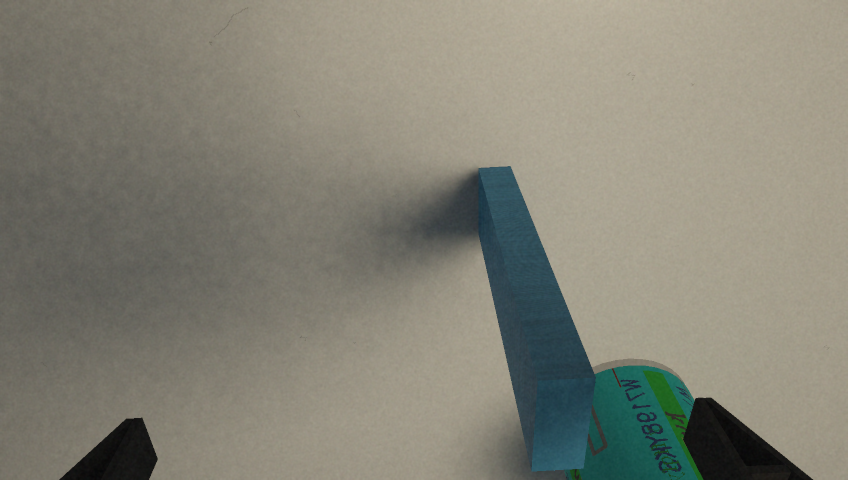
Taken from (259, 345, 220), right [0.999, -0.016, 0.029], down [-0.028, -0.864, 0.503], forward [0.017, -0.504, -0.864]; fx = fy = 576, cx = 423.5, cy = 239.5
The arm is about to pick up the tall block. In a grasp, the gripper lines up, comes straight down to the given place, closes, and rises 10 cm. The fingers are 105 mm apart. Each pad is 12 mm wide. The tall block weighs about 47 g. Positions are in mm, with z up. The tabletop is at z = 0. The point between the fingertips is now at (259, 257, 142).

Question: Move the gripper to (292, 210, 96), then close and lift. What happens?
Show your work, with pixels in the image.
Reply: Open fingertips: (355, 421) and (698, 408)
Their height above the table: 96 mm
Way in: clear.
Between the pads: nothing. They close 4 mm to the side of it.
Answer: The fingers miss it, and close on air.

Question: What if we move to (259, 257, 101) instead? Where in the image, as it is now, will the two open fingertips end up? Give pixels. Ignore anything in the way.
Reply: (211, 310) and (621, 296)

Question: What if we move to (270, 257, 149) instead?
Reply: (194, 467) and (762, 446)

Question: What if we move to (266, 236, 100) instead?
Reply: (254, 369) and (635, 356)
